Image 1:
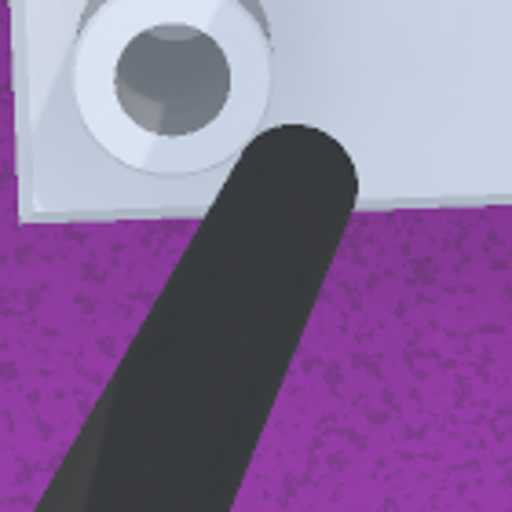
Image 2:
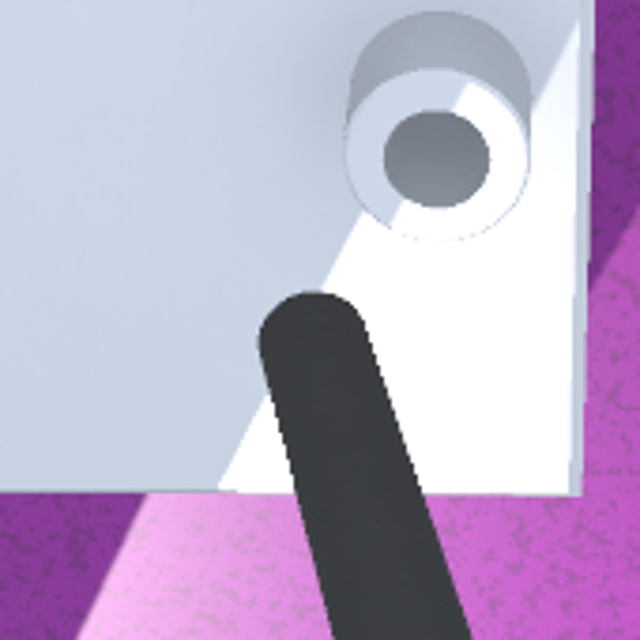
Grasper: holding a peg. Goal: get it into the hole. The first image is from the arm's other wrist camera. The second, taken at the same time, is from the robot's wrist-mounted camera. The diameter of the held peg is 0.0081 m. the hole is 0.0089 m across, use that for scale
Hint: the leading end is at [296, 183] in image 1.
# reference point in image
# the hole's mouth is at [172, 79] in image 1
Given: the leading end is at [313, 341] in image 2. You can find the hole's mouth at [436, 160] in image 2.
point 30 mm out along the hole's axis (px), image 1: [168, 189]
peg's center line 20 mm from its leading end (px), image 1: [238, 301]
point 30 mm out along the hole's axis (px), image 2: [424, 345]
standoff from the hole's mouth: 3.0 cm
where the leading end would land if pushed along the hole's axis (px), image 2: [337, 158]
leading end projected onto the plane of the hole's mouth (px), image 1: [279, 76]
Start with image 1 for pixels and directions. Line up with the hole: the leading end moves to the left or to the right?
left
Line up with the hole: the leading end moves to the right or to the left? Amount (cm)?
0.8 cm left
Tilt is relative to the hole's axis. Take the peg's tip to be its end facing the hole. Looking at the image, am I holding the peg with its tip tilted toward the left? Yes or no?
No
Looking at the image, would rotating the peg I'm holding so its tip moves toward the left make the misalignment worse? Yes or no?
No
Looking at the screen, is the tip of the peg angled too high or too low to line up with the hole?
Too high
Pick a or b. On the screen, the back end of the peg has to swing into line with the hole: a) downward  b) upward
b
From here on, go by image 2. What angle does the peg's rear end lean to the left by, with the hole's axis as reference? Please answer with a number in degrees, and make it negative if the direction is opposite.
-11
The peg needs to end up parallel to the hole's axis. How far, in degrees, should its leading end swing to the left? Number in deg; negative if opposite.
-11
